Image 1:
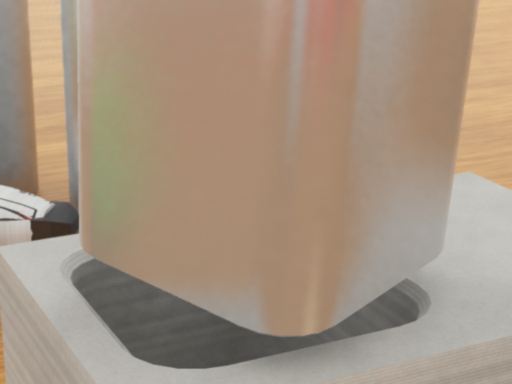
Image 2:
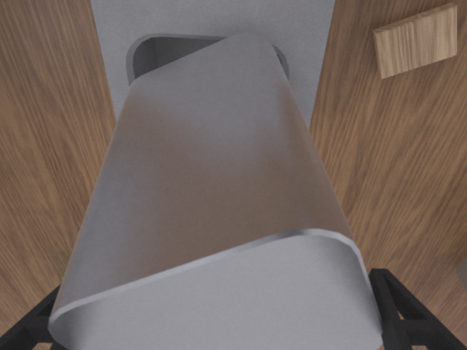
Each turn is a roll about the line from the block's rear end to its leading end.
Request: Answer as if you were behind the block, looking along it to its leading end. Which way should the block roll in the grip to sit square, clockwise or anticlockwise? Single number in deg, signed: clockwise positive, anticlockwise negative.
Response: 24
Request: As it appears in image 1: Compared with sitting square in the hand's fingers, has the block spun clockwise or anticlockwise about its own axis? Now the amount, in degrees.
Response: 24° anticlockwise
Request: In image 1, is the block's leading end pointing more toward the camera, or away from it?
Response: Away
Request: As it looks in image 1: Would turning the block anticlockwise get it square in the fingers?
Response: No
